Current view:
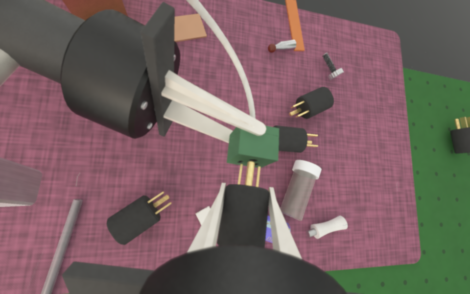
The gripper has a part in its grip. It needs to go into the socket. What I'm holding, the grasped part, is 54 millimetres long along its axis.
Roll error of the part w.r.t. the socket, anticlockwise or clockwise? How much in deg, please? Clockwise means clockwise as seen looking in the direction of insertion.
17.6° anticlockwise
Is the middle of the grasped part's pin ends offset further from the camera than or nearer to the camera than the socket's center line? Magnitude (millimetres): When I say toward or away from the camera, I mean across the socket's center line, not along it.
Unclear from this view: probably between 9.0 mm nearer and 4.0 mm further. A closer look or another angle would help.
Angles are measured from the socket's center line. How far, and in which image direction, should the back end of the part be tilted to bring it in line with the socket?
2.9° to the right
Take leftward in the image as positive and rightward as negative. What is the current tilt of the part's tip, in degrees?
-2.9°
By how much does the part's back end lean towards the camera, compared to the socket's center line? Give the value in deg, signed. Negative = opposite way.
1.5
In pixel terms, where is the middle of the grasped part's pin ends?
(250, 164)
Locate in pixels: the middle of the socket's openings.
(250, 161)
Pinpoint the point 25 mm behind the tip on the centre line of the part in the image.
(246, 200)
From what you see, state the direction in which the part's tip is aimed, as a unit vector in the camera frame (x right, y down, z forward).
[0.15, -0.94, 0.32]
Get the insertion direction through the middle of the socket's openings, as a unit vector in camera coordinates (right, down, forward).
[0.09, -0.95, 0.30]
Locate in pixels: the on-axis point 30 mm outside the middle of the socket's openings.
(247, 204)
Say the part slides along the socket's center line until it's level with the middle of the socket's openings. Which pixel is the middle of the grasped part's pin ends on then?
(251, 159)
